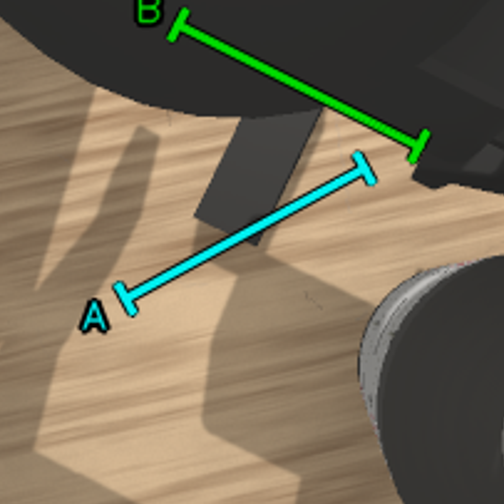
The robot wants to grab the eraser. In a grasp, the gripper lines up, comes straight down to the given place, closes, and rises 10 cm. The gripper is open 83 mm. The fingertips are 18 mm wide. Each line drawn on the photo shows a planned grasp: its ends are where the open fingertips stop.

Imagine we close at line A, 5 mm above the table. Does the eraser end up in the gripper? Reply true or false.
false
